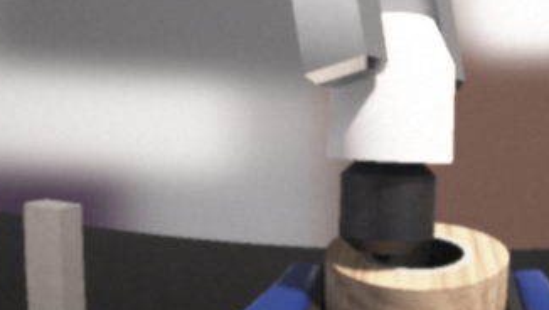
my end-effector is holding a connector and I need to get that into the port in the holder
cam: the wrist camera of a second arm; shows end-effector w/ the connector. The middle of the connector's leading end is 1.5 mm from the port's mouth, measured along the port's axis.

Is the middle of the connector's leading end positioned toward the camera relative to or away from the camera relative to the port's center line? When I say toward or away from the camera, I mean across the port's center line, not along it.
Toward

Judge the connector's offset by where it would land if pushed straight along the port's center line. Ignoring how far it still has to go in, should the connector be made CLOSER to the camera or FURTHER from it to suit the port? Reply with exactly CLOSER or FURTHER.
FURTHER

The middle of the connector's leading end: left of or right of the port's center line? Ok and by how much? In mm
4.9 mm left

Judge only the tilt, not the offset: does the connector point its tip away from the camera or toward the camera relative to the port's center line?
Toward

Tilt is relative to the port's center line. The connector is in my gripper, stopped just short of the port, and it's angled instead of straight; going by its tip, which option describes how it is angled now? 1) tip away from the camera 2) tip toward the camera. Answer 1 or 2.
2
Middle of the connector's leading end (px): (386, 249)
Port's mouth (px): (417, 251)
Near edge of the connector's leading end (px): (385, 254)
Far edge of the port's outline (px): (416, 235)
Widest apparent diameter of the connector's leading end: 67 px
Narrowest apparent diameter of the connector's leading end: 9 px
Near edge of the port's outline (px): (417, 270)
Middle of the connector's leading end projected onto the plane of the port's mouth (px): (385, 258)
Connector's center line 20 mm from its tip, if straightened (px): (388, 124)
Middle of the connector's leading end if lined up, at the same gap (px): (417, 242)
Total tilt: 14°
